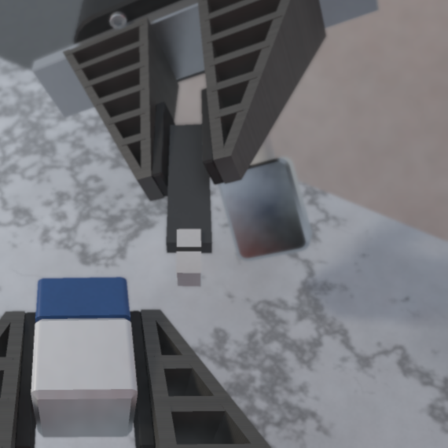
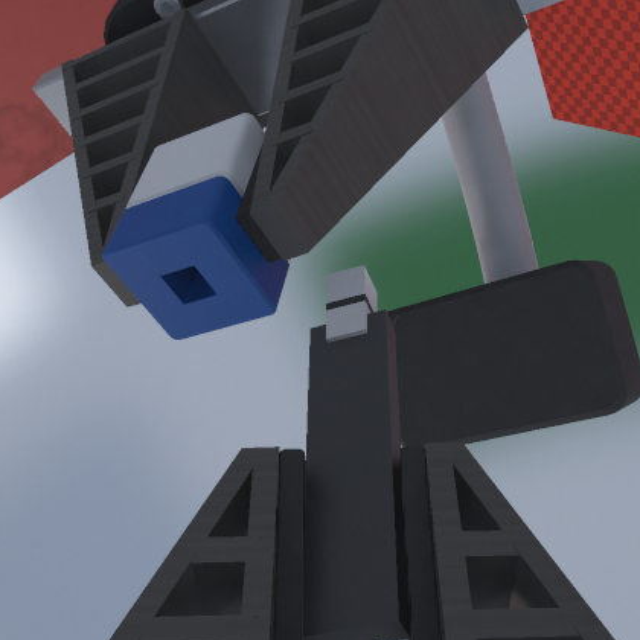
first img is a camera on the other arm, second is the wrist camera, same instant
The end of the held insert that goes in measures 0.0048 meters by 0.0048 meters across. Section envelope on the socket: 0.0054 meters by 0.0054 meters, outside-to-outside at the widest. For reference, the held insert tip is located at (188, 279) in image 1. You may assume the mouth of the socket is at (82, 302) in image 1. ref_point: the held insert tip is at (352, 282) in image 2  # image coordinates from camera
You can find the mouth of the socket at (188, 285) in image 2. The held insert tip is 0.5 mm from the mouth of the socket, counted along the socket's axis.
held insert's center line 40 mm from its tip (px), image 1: (189, 145)
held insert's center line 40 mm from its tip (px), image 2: (354, 577)
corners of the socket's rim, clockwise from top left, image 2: (160, 276), (194, 265), (217, 294), (183, 304)
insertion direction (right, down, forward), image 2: [0.17, -0.68, 0.71]
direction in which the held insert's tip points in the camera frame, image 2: [0.01, -0.68, 0.74]
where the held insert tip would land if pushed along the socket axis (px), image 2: (352, 279)
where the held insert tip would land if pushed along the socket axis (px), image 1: (189, 282)
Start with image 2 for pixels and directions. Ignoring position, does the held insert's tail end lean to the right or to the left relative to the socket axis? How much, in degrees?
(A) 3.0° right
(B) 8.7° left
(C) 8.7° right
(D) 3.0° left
C
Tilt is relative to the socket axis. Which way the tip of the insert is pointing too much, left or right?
It points too much to the left.
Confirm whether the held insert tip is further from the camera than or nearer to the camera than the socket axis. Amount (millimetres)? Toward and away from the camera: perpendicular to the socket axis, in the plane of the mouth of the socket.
nearer, 9.8 mm
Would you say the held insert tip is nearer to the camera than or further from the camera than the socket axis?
nearer
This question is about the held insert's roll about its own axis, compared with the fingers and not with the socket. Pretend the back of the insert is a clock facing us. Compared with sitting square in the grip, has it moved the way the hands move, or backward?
It has moved backward, 18.4°.
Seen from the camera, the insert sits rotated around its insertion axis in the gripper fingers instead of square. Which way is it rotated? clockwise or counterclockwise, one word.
counterclockwise
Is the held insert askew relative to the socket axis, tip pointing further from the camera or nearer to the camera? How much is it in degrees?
further, 3.5°
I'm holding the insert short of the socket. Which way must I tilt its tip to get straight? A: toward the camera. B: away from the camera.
A
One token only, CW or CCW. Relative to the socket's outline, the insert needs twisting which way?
CCW
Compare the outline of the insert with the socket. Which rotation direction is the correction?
Counterclockwise
